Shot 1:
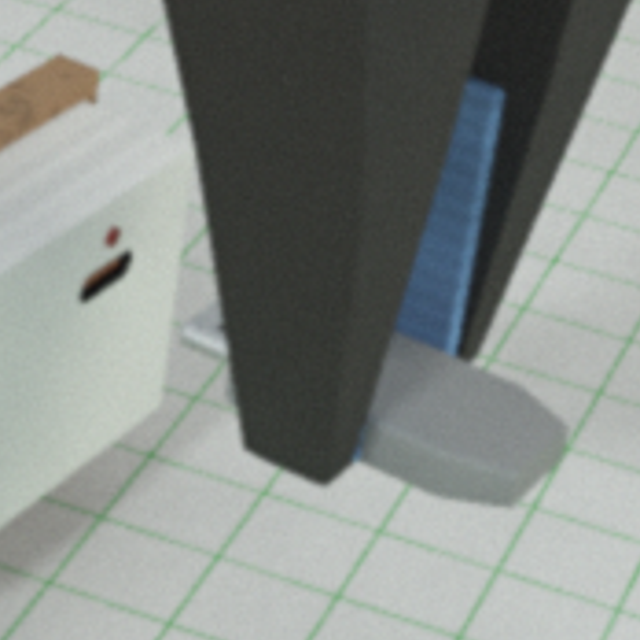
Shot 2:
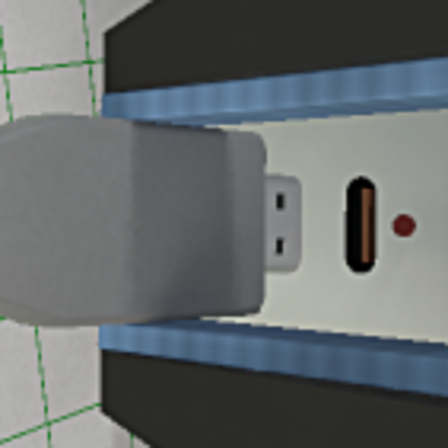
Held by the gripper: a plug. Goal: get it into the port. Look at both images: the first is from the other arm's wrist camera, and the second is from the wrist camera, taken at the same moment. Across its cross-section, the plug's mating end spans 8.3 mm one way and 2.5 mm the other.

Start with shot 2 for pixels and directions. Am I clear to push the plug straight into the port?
Yes. It's lined up and straight, so guide it straight in.
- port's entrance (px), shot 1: [106, 276]
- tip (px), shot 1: [202, 318]
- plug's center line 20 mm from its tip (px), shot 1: [389, 400]
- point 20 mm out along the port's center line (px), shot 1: [287, 355]
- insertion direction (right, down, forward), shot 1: [-0.84, -0.36, 0.40]
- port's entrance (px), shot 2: [360, 225]
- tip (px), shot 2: [290, 224]
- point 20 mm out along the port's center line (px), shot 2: [222, 223]
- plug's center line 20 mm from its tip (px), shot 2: [130, 221]
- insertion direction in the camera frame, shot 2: [0.79, 0.02, 0.62]
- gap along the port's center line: 10.7 mm
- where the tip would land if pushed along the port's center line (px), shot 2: [360, 225]
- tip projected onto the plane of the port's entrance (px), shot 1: [106, 276]
